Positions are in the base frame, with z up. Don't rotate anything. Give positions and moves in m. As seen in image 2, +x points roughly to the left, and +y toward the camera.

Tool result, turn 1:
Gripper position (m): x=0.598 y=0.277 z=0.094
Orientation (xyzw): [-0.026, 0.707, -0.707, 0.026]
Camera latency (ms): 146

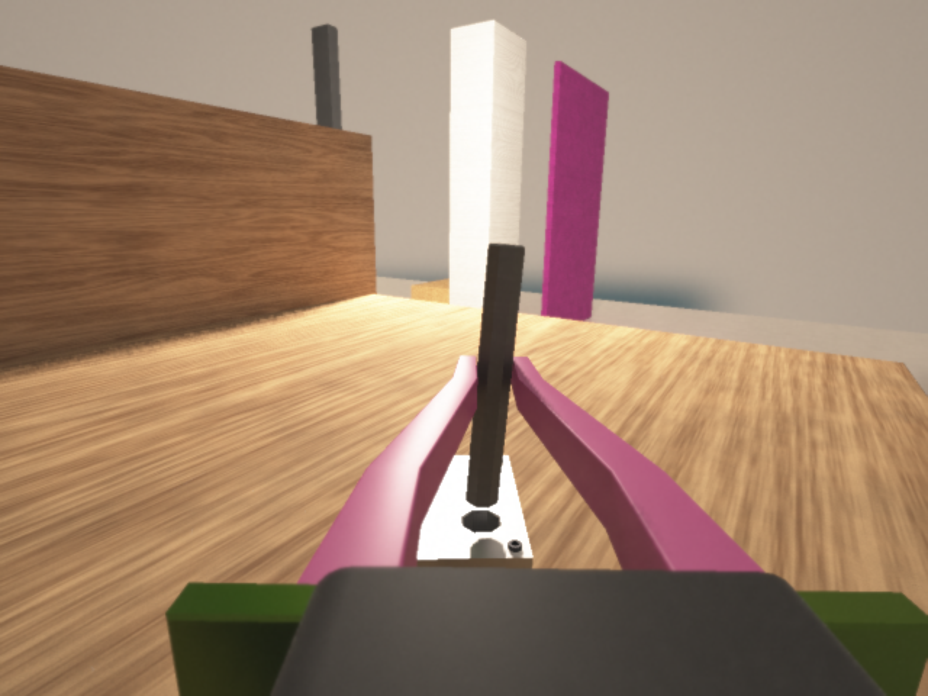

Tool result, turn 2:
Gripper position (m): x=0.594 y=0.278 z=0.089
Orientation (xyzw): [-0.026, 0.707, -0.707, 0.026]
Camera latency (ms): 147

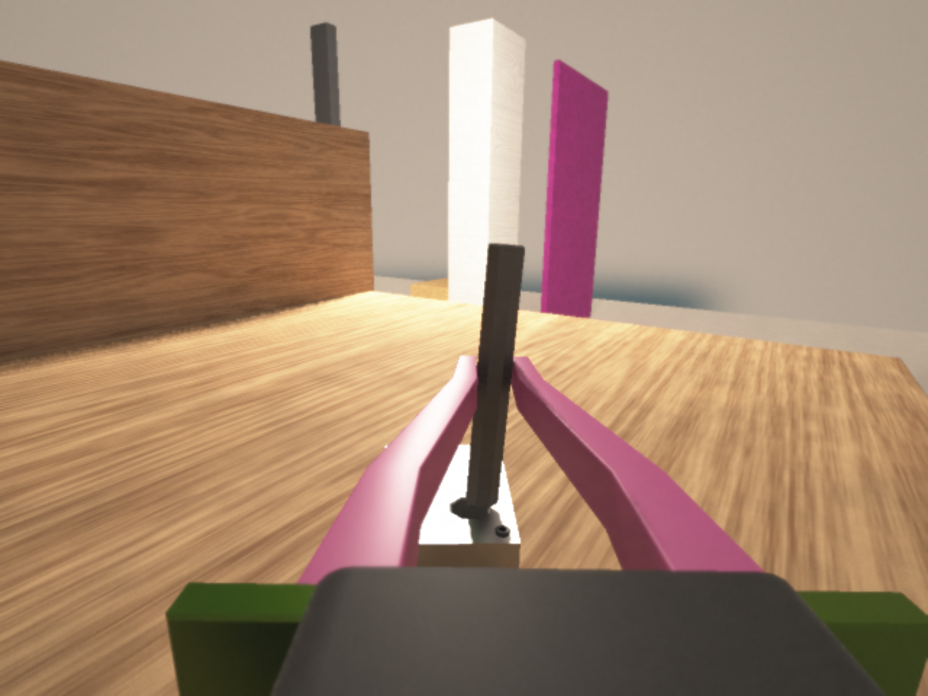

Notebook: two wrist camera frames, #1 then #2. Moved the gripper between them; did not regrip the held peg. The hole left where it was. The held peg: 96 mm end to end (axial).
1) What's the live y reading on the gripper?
0.278

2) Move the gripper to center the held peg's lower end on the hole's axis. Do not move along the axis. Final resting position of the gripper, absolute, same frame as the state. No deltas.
x=0.598 y=0.279 z=0.089

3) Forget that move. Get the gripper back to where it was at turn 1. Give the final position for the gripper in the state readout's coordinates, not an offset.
x=0.598 y=0.277 z=0.094
